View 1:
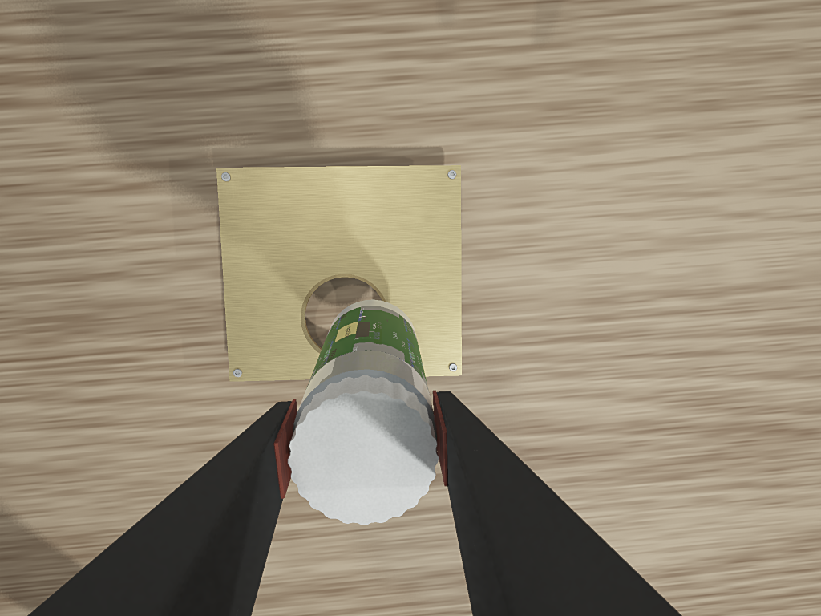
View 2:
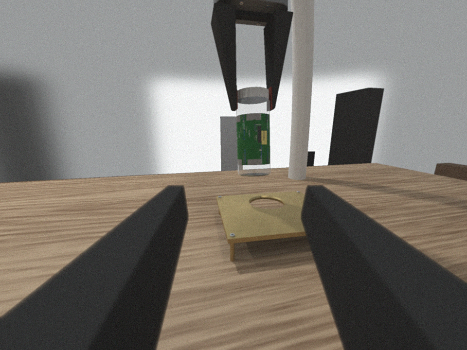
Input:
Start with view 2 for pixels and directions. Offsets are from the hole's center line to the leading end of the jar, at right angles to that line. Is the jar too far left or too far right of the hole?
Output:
left
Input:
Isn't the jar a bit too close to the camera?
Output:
No
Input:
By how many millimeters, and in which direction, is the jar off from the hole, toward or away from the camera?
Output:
2 mm away from the camera
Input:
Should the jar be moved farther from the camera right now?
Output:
No
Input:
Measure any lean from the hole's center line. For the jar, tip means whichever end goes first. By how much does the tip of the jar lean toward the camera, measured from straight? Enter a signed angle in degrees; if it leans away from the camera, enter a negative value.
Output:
7°
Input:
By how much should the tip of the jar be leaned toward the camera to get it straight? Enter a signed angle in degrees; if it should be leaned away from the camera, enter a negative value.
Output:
-7°
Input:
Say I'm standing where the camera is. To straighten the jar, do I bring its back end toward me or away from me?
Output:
Toward
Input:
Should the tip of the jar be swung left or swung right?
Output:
It should be swung left.
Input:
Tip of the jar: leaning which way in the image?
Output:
Right
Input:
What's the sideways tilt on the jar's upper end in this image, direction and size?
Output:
Left, 3°
